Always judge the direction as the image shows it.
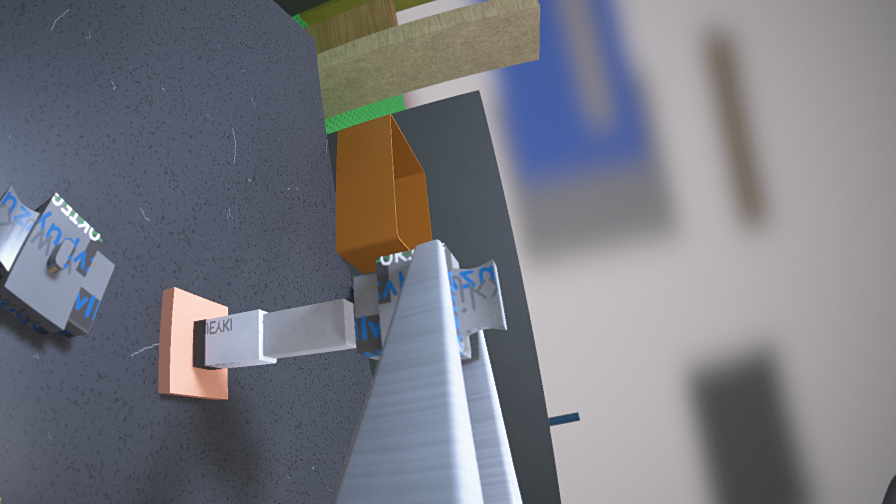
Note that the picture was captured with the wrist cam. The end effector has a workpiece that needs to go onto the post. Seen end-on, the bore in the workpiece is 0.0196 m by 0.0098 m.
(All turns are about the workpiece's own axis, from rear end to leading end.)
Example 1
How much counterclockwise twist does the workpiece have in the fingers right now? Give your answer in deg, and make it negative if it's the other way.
31
